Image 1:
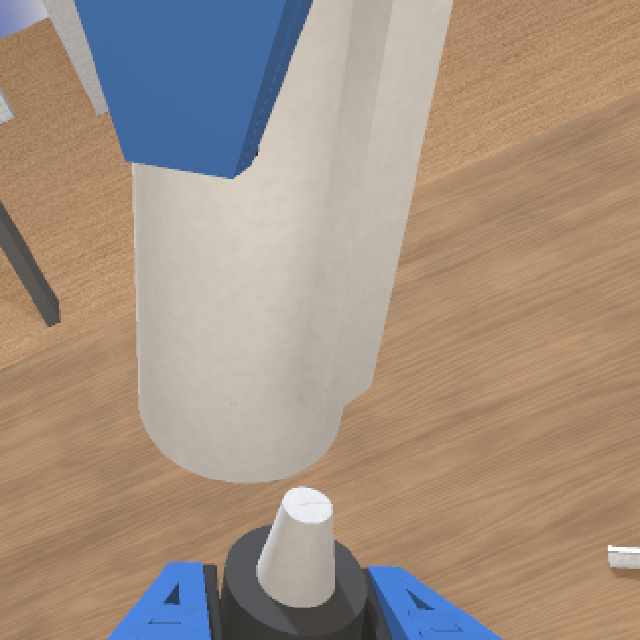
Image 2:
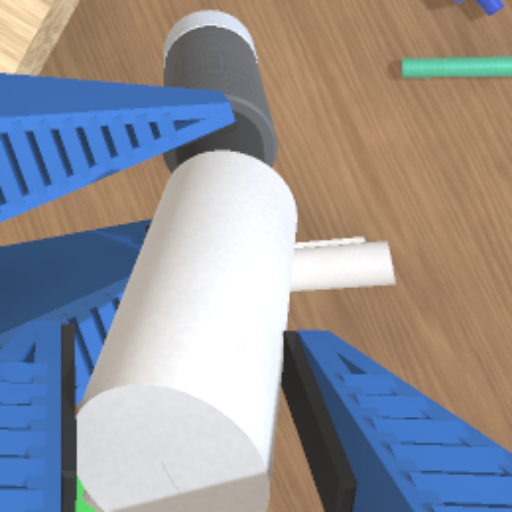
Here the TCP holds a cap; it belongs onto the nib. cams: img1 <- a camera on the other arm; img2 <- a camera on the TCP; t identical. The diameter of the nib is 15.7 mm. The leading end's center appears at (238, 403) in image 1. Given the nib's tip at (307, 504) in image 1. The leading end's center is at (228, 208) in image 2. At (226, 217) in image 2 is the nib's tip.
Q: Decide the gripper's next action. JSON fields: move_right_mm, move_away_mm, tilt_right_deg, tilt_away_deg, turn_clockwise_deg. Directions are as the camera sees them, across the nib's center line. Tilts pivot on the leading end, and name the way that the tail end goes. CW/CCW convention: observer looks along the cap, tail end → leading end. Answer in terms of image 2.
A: {"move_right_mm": -0.5, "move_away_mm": 7.6, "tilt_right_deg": 10, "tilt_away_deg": 1, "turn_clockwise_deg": 0}
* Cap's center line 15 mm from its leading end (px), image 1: (248, 276)
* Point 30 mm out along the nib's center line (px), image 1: (354, 220)
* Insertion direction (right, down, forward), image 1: [-0.04, 0.89, 0.45]
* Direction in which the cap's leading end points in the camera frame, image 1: [0.01, 0.80, 0.60]
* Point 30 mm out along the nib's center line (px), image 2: (241, 349)
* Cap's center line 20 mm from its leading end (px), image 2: (207, 295)
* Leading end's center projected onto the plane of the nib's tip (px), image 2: (224, 173)
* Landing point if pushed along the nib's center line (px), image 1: (229, 488)
